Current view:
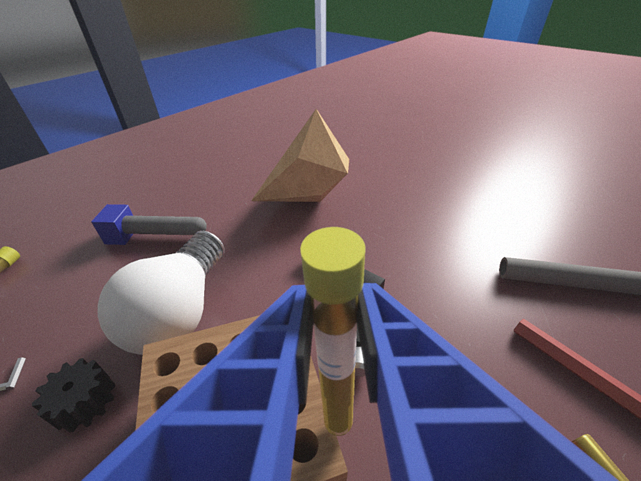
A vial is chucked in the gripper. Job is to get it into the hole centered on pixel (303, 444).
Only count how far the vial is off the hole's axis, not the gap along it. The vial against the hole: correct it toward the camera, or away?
toward the camera
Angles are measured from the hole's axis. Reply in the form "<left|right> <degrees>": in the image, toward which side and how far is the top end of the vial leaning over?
left 2
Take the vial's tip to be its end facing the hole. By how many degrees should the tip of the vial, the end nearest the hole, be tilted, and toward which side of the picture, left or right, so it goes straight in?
2° to the left
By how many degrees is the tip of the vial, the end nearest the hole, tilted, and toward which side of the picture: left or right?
2° to the right
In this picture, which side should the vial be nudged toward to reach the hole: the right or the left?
It should be nudged toward the left.
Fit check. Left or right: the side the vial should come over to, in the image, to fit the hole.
Left
